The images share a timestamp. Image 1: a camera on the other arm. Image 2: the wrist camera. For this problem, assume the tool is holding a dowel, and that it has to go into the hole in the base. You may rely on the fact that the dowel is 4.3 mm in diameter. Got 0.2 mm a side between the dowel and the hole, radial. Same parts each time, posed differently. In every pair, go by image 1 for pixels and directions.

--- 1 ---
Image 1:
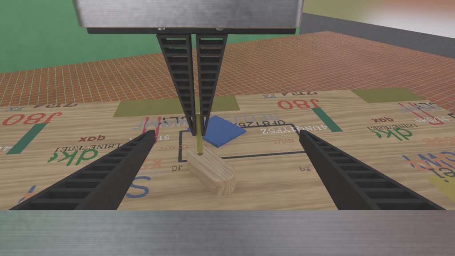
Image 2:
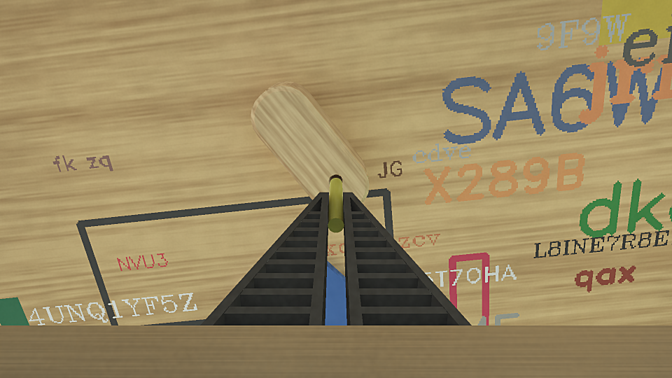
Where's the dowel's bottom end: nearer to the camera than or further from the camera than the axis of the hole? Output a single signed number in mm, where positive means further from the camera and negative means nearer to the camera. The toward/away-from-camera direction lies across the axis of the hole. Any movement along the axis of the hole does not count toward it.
0.0
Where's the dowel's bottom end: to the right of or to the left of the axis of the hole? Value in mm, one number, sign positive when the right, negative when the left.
0.0
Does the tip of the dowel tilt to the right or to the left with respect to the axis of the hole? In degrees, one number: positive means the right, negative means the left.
0
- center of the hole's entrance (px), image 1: [200, 153]

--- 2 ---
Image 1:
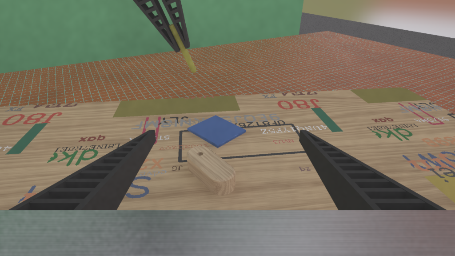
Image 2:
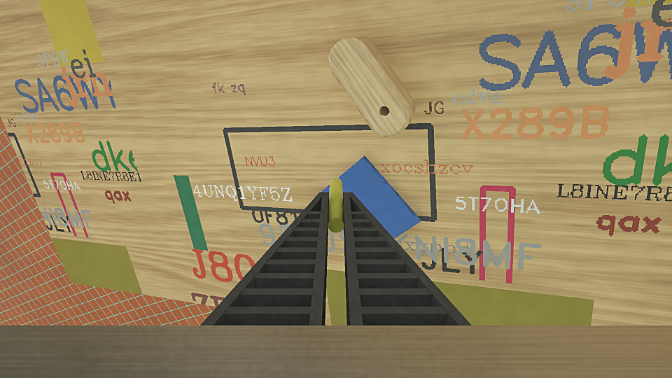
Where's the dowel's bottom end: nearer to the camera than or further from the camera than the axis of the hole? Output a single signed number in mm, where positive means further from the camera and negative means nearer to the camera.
8.4
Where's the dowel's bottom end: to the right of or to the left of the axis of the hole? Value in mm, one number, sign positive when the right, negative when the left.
-0.6
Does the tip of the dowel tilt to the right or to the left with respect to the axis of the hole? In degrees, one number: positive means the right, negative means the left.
21
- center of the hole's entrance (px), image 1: [200, 153]
